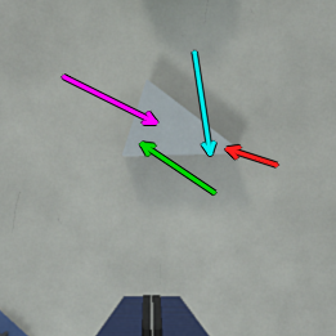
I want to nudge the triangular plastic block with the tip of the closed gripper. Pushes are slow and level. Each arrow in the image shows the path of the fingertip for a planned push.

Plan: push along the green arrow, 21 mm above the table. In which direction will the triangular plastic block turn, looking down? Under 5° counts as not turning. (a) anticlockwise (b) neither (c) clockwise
c
